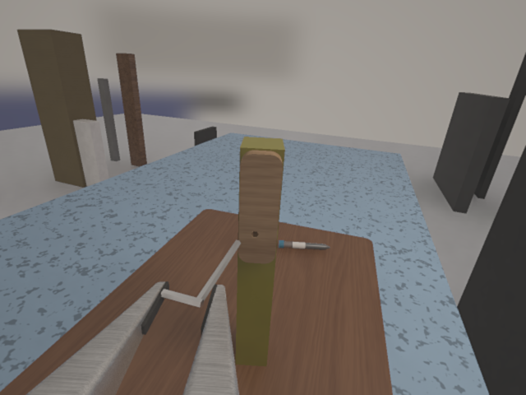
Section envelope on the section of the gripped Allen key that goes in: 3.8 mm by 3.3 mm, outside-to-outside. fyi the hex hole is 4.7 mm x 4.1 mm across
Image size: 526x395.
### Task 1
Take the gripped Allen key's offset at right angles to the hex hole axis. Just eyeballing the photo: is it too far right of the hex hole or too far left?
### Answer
It's too far left.

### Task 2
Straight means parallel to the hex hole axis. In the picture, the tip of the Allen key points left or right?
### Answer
right

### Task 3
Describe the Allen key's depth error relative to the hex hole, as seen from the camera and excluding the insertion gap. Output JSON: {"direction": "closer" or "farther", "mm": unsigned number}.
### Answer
{"direction": "closer", "mm": 4.7}

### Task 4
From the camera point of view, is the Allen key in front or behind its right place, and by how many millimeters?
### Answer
In front, 4.7 mm
